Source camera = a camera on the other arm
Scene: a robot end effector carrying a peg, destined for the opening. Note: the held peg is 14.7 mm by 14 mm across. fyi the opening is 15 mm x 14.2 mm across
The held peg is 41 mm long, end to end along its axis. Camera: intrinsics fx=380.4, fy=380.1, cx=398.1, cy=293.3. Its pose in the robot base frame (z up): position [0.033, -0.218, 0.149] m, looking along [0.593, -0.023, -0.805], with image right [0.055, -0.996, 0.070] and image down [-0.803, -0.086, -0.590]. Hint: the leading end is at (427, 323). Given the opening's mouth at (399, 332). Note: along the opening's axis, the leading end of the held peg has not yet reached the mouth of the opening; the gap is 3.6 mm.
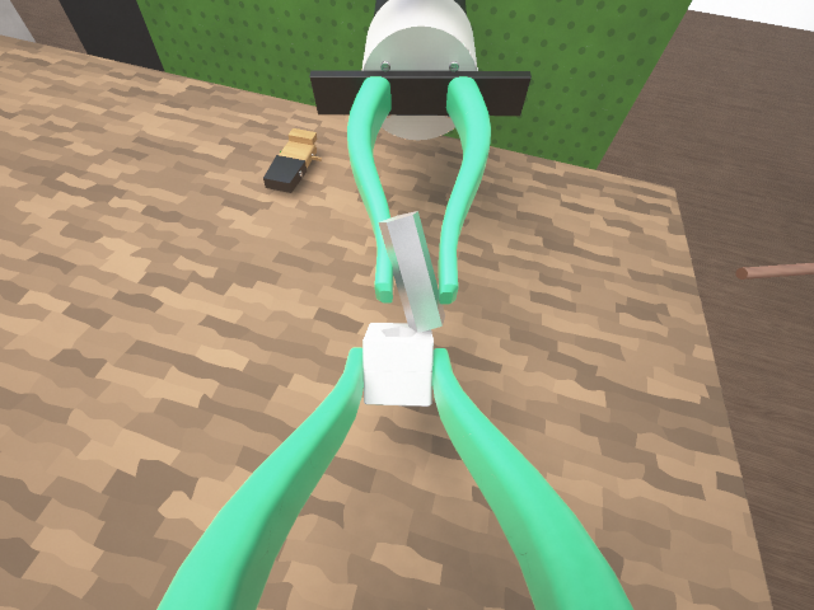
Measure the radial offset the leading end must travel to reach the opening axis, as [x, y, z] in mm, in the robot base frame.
[-0.1, 10.7, -1.0]

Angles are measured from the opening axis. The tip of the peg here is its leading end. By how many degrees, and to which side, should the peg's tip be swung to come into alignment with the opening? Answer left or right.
16 degrees, left

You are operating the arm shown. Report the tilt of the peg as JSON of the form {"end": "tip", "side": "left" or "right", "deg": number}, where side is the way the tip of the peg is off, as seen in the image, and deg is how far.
{"end": "tip", "side": "right", "deg": 16}

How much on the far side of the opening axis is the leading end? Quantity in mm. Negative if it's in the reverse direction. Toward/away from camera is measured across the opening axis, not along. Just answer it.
0.0

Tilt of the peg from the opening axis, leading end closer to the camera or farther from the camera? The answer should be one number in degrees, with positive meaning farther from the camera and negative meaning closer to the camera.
6

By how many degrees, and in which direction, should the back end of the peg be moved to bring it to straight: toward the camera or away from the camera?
6°, away from the camera

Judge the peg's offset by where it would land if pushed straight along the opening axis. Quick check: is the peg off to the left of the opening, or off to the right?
It's off to the right.

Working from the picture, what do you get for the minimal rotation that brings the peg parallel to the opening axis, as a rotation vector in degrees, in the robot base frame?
[12, 5, -11]

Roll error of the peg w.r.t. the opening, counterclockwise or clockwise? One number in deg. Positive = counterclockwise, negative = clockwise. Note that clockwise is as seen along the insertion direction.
5

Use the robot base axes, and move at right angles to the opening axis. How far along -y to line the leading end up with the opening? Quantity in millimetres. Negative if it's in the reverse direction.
-10.7

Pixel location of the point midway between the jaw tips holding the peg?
(415, 297)

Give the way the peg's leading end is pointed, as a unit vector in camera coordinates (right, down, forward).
[0.27, 0.92, 0.27]

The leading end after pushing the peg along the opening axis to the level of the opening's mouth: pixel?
(427, 332)

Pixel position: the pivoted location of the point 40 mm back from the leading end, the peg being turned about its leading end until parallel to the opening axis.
(430, 215)
